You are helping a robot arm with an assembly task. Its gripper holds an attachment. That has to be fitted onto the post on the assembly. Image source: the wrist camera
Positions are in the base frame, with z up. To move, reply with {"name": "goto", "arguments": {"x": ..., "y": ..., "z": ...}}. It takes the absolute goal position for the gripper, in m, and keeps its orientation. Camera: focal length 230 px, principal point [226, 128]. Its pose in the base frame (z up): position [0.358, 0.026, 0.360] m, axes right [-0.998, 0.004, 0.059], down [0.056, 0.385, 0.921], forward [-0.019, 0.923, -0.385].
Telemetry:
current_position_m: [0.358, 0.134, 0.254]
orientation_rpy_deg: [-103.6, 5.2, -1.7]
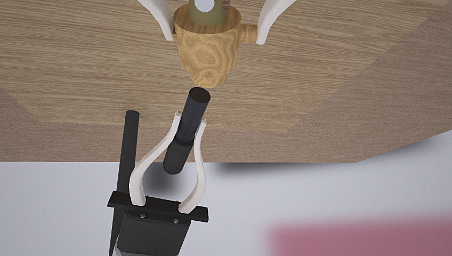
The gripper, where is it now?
[0.358, 0.134, 0.254]
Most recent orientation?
[-103.6, 5.2, -1.7]
